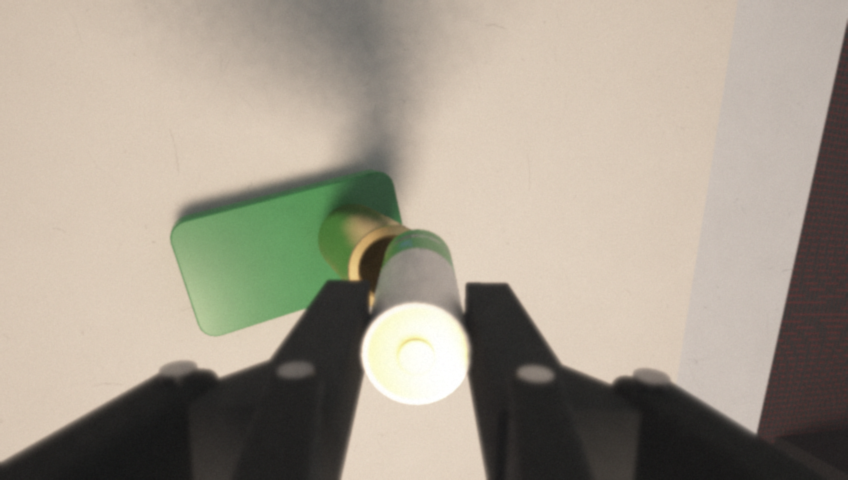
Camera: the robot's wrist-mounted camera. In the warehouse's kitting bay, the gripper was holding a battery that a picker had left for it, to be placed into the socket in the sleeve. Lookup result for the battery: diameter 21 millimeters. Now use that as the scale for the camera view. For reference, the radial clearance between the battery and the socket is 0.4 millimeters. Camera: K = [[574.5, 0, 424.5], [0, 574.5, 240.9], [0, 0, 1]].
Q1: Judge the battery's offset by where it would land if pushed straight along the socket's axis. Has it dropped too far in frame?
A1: No
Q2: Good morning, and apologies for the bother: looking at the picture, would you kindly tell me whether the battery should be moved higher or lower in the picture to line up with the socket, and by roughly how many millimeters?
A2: Lower, by 8.0 mm
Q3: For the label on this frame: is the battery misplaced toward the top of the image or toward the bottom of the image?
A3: Top
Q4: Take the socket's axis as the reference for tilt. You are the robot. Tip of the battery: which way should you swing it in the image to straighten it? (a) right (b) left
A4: b
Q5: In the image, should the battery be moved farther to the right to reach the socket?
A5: No
